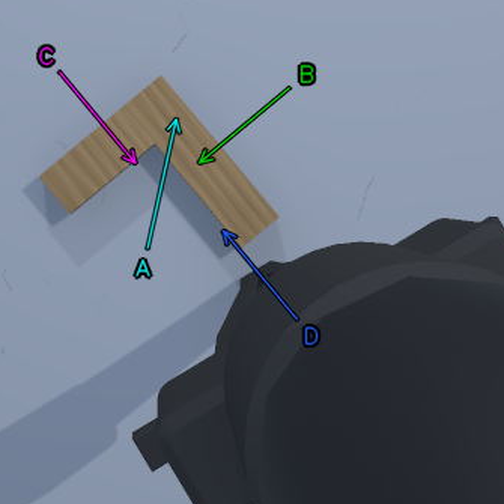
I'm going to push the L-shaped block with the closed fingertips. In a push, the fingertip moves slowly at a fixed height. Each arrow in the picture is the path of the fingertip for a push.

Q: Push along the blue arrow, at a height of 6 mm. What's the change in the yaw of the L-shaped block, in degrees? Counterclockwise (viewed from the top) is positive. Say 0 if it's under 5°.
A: 0
